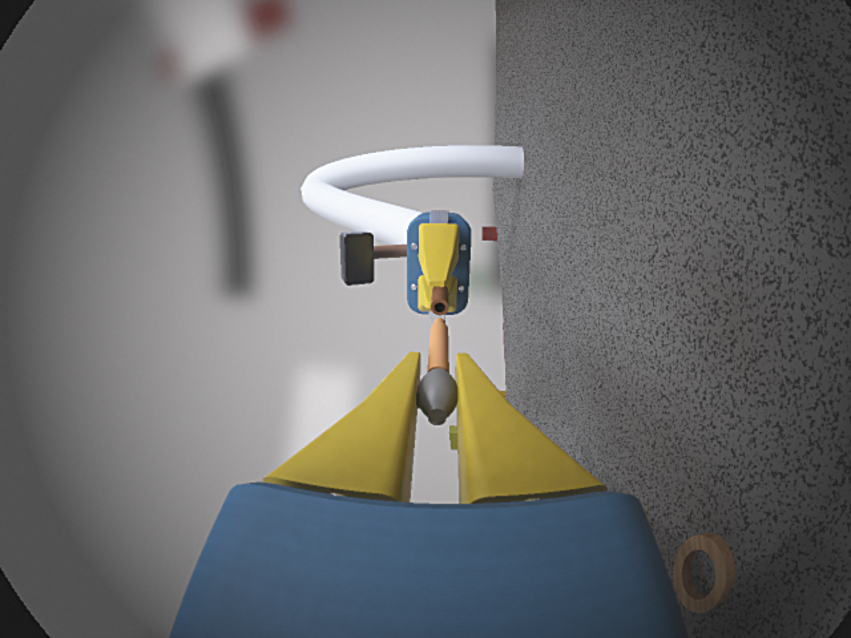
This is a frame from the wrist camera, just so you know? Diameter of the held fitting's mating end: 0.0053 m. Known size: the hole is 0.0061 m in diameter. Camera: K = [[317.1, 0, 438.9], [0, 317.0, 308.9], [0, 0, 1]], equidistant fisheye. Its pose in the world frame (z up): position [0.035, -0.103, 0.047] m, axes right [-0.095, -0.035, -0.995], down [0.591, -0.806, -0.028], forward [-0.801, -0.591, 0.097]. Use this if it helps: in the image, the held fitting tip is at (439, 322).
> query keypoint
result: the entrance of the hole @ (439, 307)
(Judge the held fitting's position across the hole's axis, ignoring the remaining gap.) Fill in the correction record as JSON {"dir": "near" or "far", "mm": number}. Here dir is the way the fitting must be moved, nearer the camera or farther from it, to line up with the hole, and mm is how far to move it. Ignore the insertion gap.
{"dir": "far", "mm": 3}
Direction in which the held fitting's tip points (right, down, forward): [0.01, -0.43, 0.90]
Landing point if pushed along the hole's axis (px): (440, 302)

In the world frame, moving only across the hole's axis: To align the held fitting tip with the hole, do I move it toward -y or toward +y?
-y

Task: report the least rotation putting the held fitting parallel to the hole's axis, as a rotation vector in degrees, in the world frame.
[0, 0, 0]
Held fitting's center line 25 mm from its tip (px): (438, 351)

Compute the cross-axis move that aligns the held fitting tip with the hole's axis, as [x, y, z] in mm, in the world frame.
[0.6, -3.0, 0.2]

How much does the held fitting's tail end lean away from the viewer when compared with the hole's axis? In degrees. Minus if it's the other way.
0.0

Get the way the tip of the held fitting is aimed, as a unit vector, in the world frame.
[-0.98, -0.18, 0.09]
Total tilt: 0.0 deg
